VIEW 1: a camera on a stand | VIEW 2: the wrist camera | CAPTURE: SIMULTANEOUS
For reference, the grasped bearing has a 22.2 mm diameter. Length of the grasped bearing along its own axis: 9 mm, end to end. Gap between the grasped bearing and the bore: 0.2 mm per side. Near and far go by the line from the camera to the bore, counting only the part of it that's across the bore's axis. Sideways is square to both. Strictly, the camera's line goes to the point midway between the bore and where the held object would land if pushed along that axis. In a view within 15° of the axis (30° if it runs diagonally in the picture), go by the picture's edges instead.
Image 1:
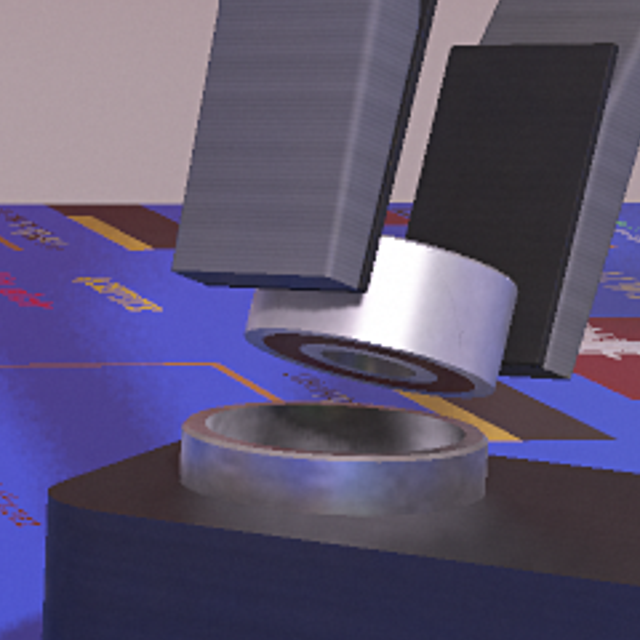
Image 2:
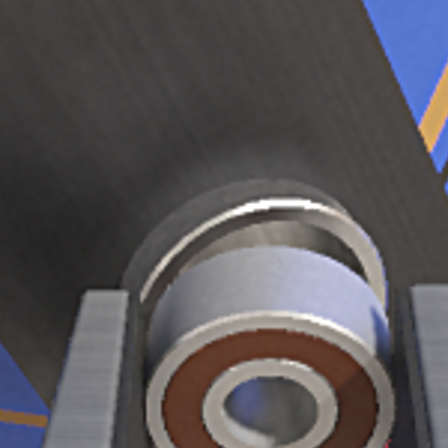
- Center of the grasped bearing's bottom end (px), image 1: (368, 363)
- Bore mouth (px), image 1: (334, 427)
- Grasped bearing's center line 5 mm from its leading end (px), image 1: (381, 307)
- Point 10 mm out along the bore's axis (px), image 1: (341, 314)
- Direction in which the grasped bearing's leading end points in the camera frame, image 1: [-0.24, 0.97, -0.03]
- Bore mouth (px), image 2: (262, 325)
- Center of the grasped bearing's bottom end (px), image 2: (268, 343)
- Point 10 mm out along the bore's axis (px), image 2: (301, 382)
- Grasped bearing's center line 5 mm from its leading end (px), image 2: (269, 379)
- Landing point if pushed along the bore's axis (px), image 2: (246, 310)
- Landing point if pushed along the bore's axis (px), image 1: (364, 430)

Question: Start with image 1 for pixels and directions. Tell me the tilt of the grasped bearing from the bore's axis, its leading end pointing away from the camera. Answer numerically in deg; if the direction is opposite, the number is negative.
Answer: -19

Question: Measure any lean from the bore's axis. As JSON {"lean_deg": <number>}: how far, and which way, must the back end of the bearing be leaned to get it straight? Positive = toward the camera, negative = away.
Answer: {"lean_deg": 19}

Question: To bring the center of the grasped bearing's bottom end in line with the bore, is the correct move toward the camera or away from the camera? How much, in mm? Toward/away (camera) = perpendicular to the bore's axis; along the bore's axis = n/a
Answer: Away, 0.4 mm

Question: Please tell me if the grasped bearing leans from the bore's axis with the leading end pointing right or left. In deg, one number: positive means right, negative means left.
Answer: -10
